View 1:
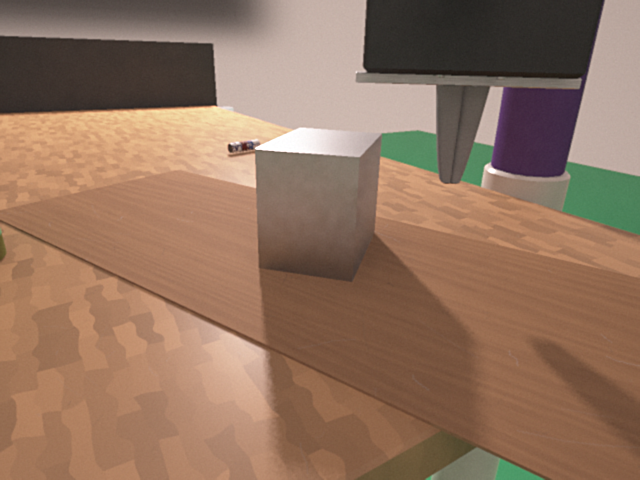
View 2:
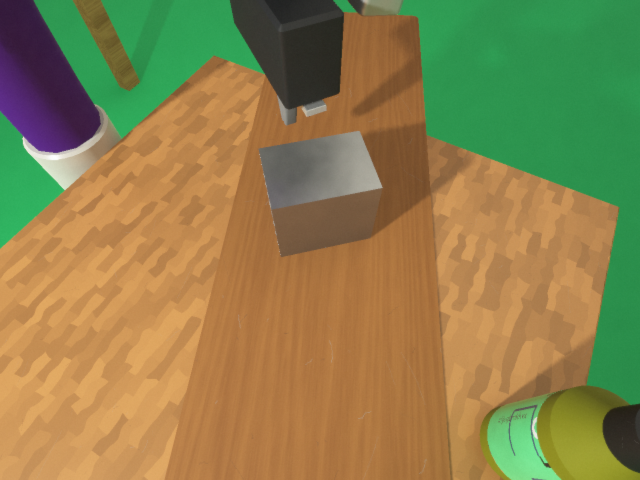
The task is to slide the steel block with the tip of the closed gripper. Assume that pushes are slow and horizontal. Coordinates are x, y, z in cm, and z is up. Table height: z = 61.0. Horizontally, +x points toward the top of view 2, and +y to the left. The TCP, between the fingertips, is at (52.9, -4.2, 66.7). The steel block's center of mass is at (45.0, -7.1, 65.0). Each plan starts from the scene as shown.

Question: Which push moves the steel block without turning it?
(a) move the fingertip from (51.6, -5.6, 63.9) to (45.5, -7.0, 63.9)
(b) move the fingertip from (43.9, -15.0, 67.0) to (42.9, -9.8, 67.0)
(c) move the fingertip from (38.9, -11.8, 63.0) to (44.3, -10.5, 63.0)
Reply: (a)
